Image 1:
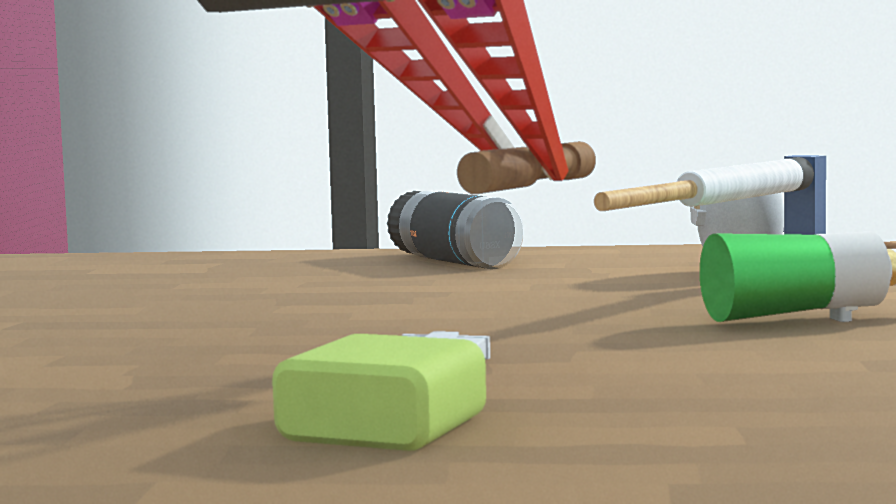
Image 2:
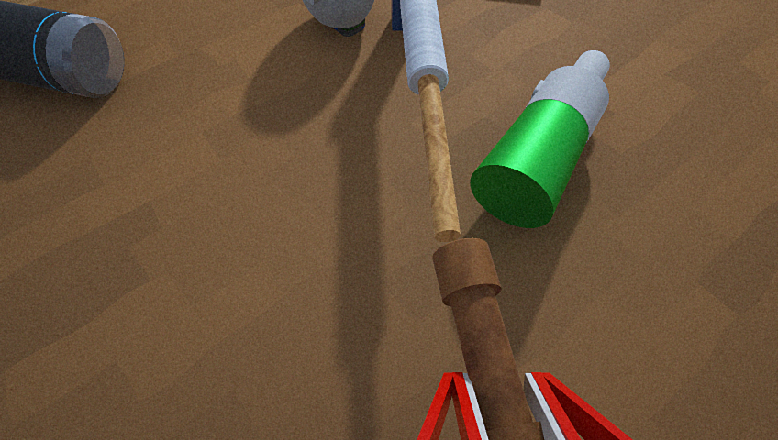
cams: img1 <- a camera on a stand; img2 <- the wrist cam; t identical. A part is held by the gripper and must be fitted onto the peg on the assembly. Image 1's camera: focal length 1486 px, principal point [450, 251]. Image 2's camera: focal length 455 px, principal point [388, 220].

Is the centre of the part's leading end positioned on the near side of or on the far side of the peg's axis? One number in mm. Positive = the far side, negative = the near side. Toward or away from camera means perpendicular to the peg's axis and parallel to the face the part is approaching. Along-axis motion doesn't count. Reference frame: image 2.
-15
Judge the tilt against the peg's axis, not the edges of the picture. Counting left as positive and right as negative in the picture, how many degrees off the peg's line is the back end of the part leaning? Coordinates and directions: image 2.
-6.5°
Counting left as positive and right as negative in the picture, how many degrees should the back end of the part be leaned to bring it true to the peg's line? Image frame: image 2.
6.5°
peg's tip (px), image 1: [601, 201]
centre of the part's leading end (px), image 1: [580, 159]
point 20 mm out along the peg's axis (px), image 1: [568, 206]
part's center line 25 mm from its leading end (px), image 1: [543, 164]
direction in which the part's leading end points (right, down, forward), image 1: [0.56, -0.11, 0.82]
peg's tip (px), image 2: [447, 236]
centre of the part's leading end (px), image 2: [459, 251]
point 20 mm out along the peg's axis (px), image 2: [456, 307]
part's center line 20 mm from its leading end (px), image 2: [483, 337]
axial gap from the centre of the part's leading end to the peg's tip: 12 mm
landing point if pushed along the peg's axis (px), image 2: [453, 206]
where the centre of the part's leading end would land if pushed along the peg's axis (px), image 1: [600, 157]
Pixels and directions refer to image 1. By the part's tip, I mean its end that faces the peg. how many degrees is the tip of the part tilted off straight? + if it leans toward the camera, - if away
-6.5°
